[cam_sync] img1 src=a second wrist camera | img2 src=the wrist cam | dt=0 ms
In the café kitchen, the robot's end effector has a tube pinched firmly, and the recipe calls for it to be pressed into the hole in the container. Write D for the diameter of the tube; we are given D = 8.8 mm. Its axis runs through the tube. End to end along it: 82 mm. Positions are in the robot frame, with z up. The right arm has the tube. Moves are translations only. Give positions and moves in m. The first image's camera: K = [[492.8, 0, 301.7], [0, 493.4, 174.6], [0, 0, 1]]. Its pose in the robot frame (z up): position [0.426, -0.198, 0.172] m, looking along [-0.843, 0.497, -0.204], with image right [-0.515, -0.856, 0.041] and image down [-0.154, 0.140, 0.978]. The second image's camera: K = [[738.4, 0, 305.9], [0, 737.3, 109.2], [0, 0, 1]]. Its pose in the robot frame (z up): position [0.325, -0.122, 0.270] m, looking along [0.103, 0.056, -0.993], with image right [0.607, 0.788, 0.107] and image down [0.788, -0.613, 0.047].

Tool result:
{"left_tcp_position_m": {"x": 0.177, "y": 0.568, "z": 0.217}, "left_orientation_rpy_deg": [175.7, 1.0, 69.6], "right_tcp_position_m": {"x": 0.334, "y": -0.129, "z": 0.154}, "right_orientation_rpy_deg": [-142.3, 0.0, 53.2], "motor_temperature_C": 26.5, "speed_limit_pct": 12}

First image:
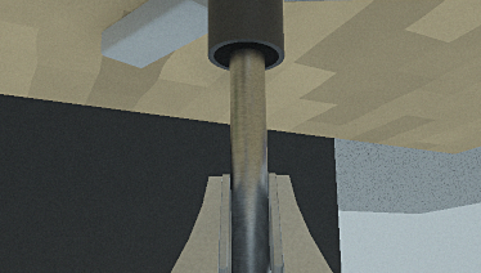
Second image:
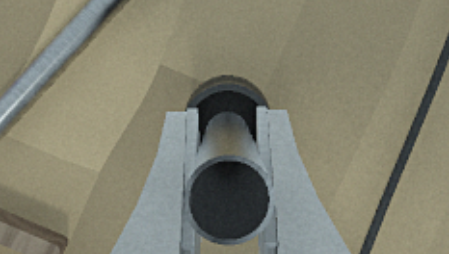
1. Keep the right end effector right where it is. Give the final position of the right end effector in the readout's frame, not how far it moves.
{"x": 0.334, "y": -0.129, "z": 0.154}
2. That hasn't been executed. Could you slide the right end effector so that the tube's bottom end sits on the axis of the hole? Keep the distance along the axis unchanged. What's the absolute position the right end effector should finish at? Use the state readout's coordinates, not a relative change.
{"x": 0.334, "y": -0.128, "z": 0.154}
